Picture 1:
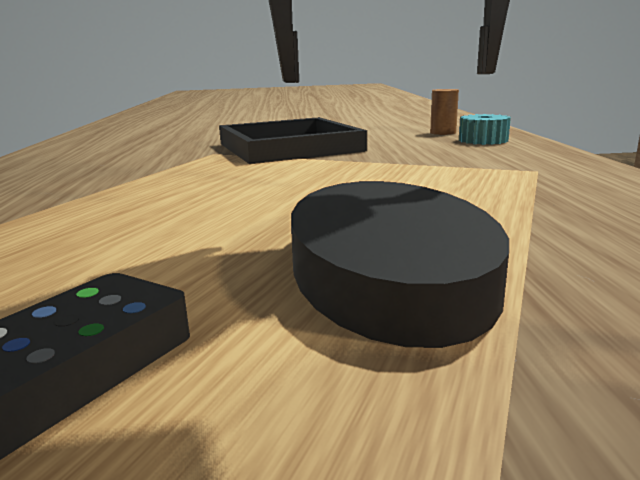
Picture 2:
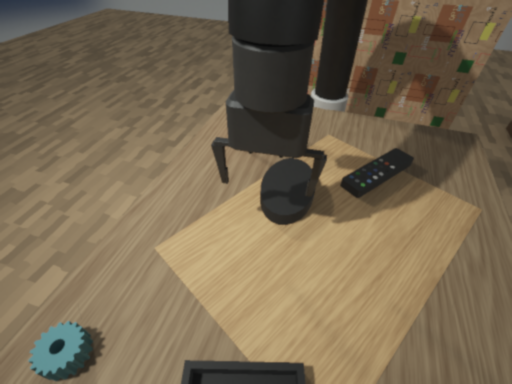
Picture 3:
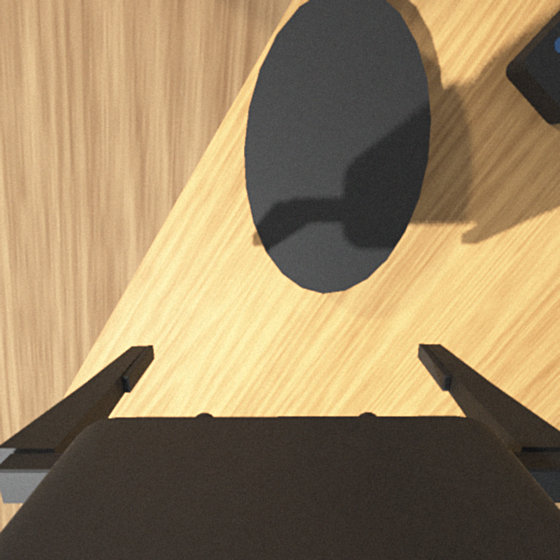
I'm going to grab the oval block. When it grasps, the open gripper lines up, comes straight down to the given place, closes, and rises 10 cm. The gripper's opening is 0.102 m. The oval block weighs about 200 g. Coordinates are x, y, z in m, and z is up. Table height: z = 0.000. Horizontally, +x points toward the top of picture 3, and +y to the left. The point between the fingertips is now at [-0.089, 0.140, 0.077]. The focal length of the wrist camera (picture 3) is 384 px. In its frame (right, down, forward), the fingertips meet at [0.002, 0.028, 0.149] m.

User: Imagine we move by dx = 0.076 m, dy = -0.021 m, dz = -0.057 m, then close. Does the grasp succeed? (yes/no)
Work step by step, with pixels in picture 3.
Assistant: Open fingertips: [223, 155] and [436, 153]
Their height above the table: 0.020 m
Way in: clear.
The fingers overlap it by 0.003 m from their tips.
Width at the pads: 0.086 m
Once gripped, the pads press on it head-on.
Weight: about 200 g
Center of mass: [333, 155], 0.002 m horizontally from the middle of where it's gripped
The pads can hold that.
Answer: yes

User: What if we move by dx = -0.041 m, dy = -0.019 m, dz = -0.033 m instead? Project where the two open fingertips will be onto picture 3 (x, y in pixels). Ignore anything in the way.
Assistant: [221, 398] and [426, 397]

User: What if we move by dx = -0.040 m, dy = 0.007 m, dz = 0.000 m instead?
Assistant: [146, 438] and [391, 438]
